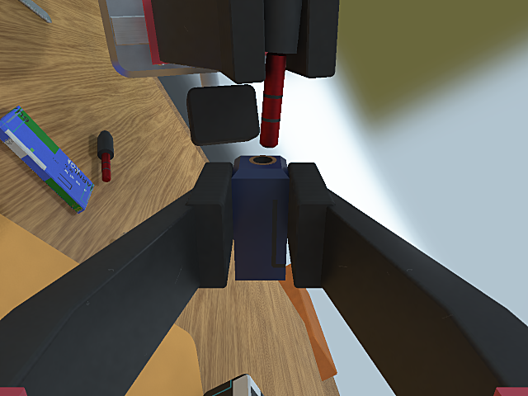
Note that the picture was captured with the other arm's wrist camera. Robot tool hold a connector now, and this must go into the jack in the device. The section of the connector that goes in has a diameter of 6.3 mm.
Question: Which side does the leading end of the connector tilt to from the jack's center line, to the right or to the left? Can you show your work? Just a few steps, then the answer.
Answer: Leading end at (268, 146)
30 mm back along its center line: (276, 51)
If it were straight, that would be at (269, 51)
The difference has a component of 7.3 px to the right
At about 3.28 px/mm, that's 7.3 / 3.28 = 2.2 mm
Its tail end leans asin(2.2 / 30) = 4° that way, so its leading end points to the left
Answer: Left

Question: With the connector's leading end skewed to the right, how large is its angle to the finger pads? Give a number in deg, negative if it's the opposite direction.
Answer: -6
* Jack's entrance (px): (262, 160)
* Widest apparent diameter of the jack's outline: 20 px
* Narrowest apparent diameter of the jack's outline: 7 px
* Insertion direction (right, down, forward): [0.00, 0.89, 0.45]
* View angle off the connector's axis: 72°
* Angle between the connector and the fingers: 91°
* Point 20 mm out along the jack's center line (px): (263, 99)
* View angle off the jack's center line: 70°
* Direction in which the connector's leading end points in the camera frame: [-0.07, 0.89, 0.44]
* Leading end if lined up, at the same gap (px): (262, 148)
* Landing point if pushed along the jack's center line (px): (268, 156)
